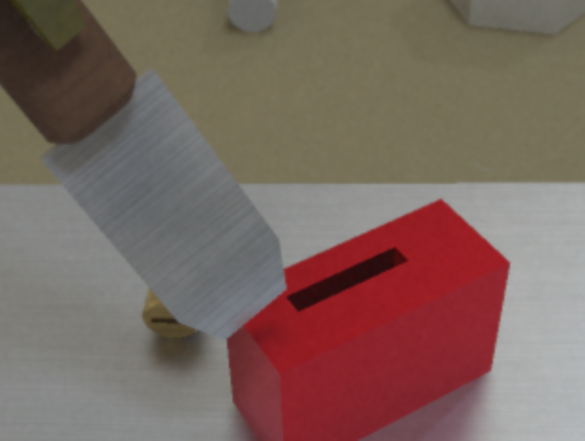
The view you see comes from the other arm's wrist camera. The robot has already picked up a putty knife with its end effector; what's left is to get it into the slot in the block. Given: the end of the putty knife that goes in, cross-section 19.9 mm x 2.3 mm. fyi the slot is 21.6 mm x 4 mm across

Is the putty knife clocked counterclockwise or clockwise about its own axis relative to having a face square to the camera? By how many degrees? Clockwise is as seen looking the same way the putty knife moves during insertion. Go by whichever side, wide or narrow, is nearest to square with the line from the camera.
Counterclockwise, 2°
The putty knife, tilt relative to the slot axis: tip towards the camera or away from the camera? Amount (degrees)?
Towards, 10°
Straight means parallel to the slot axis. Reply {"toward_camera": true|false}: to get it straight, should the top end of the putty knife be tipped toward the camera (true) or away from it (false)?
{"toward_camera": true}
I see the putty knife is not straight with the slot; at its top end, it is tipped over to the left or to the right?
It is tipped to the left.
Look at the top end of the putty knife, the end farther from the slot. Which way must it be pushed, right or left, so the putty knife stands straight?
Right
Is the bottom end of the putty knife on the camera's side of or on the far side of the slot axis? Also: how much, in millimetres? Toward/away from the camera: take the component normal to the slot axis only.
Camera's side, 9.4 mm
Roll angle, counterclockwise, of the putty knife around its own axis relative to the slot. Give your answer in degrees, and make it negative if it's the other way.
-1
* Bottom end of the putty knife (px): (254, 312)
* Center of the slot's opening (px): (347, 278)
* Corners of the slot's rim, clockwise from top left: (285, 296), (394, 246), (408, 260), (298, 312)
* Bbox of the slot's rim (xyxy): [285, 246, 408, 312]
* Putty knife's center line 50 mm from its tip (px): (58, 65)
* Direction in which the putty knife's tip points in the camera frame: [0.54, 0.71, 0.45]
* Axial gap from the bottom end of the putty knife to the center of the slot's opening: 2.6 mm
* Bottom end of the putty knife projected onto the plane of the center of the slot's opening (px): (255, 323)
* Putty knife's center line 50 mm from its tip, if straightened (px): (234, 44)
